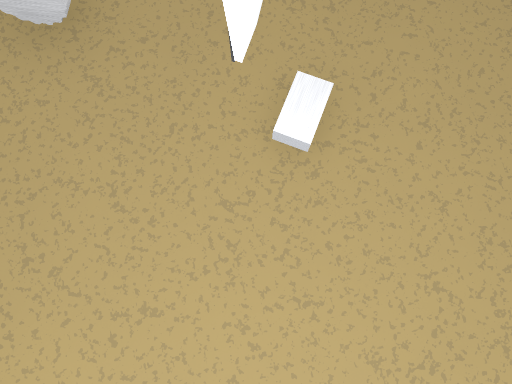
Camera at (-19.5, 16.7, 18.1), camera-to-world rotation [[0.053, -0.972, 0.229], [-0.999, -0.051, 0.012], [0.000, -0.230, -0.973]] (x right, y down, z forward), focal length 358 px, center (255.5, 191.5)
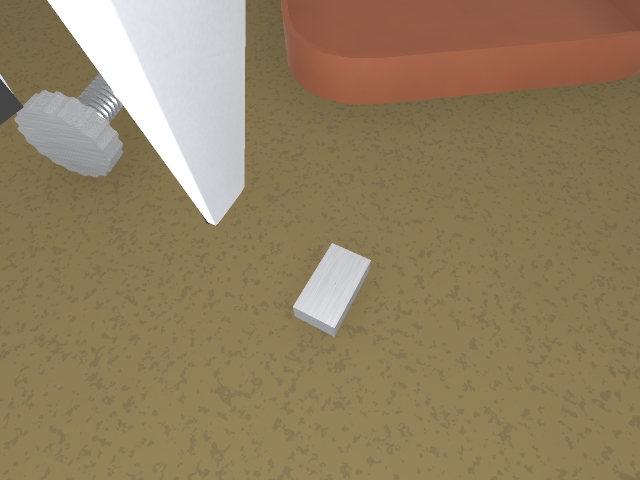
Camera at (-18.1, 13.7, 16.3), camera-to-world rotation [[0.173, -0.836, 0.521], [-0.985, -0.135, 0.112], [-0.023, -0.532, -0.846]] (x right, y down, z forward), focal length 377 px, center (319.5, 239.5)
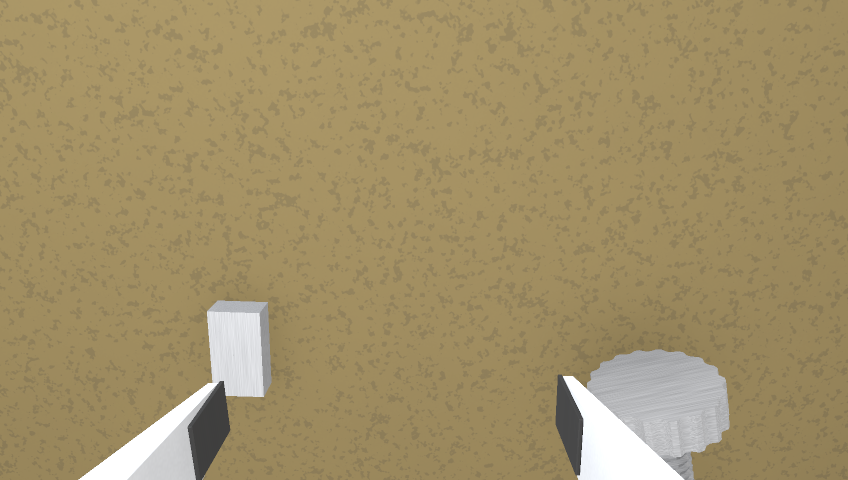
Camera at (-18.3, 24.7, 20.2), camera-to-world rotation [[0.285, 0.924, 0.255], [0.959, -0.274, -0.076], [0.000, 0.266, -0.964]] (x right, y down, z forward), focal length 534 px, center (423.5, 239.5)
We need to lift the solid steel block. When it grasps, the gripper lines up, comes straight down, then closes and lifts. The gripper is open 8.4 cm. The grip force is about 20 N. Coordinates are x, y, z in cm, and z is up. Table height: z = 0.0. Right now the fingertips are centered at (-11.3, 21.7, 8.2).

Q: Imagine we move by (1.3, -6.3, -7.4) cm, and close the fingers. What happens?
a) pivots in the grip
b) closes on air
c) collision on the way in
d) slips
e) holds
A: e

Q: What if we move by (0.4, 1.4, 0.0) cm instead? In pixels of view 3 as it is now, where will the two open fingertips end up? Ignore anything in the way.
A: (285, 405) and (614, 399)

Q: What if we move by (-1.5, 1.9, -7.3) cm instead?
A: (328, 250) and (550, 246)

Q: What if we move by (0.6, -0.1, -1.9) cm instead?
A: (254, 385) and (540, 379)
